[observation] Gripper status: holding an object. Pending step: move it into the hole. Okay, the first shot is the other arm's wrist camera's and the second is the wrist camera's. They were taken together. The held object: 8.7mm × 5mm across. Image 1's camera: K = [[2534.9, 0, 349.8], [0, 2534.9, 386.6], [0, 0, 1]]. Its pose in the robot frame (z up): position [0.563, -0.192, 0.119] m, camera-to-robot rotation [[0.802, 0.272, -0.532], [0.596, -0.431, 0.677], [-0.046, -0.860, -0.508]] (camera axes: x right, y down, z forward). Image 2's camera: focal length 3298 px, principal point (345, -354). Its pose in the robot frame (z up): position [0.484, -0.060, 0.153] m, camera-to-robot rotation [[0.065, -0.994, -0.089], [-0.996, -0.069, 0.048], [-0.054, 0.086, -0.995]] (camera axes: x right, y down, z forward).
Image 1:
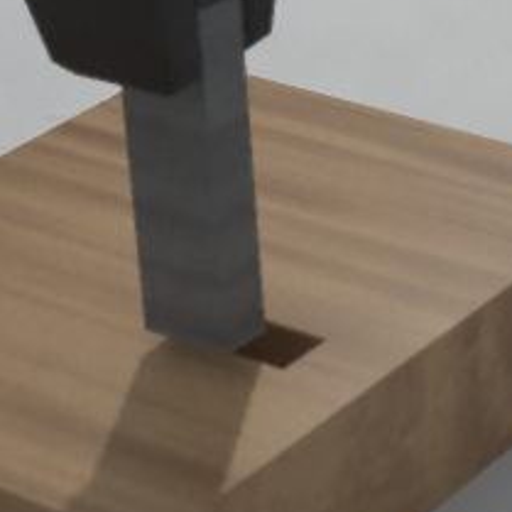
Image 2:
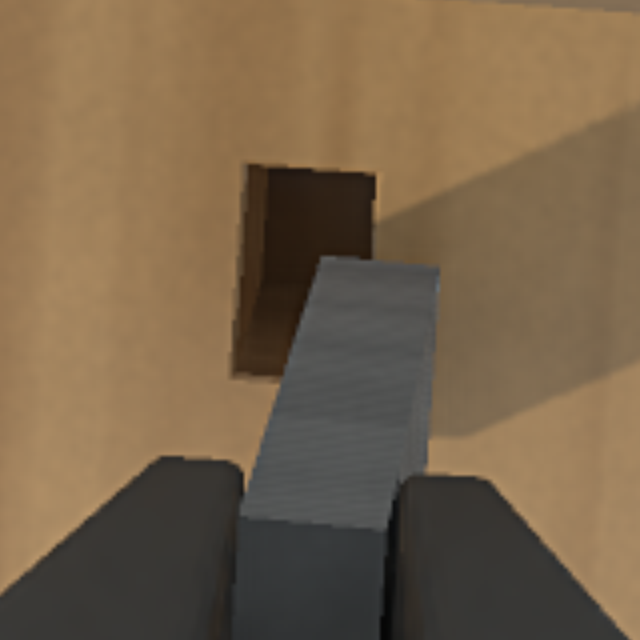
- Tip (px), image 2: (374, 360)
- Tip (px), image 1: (205, 330)
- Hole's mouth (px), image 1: (259, 339)
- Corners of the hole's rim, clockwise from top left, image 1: (195, 338), (237, 311), (323, 339), (282, 368)
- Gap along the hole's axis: 1.4 mm
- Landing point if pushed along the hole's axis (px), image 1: (206, 346)
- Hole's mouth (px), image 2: (305, 275)
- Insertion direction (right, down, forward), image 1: [0.05, 0.86, 0.51]
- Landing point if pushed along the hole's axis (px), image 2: (376, 350)
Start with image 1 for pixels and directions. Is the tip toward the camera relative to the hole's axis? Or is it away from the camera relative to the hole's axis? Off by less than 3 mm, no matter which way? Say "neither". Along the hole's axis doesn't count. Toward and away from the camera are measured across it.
neither
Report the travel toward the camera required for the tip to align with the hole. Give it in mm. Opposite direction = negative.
-0.5
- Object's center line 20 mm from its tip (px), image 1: (185, 102)
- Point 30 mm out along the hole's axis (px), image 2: (245, 523)
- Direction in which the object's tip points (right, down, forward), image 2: [0.09, -0.12, 0.99]
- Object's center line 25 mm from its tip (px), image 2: (315, 600)
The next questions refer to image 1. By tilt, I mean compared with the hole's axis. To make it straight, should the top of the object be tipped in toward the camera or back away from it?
It should be tipped 3 degrees in toward the camera.
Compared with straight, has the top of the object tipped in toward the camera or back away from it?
It has tipped 3 degrees back away from the camera.
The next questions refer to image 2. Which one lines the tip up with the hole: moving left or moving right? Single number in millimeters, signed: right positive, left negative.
-3.6
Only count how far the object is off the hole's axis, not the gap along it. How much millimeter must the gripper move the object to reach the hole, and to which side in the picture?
3.6 mm to the left
